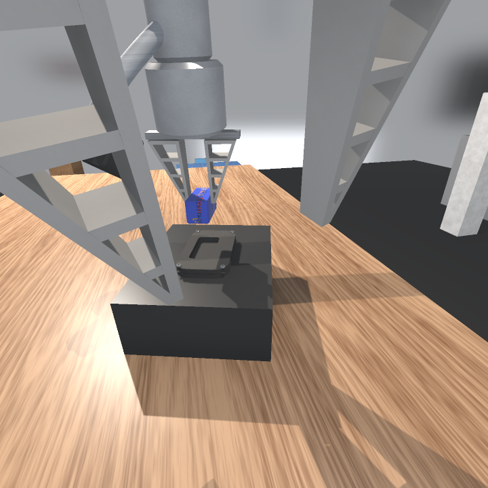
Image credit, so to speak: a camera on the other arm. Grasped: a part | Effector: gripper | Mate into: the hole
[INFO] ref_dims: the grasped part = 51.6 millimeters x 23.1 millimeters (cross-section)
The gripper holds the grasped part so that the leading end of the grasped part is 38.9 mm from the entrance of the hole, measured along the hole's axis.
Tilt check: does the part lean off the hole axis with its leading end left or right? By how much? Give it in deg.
0°
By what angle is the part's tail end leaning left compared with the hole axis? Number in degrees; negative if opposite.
0
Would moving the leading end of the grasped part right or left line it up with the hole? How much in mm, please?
left, 0.5 mm
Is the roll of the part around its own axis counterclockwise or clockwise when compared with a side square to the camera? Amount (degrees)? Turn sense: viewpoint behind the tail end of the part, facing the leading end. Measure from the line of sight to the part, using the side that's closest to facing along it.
clockwise, 13°
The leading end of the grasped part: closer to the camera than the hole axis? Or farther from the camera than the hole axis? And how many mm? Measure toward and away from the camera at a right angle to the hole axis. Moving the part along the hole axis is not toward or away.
Unclear from this view: probably between 1.0 mm closer and 10.0 mm farther. A closer look or another angle would help.
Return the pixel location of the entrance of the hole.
x=205, y=247
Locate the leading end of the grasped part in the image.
x=202, y=215
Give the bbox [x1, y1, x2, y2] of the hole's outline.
[188, 237, 219, 258]
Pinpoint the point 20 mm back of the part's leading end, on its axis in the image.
x=201, y=197
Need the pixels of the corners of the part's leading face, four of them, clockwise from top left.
x=198, y=207, x=216, y=207, x=208, y=223, x=187, y=223
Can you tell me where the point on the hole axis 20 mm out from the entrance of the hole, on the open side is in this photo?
x=203, y=231
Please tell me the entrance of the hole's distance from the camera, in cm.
32.7 cm
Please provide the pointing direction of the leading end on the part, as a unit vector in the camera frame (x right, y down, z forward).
[0.01, 0.90, 0.44]
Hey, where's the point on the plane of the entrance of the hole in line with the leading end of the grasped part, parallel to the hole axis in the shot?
x=205, y=246
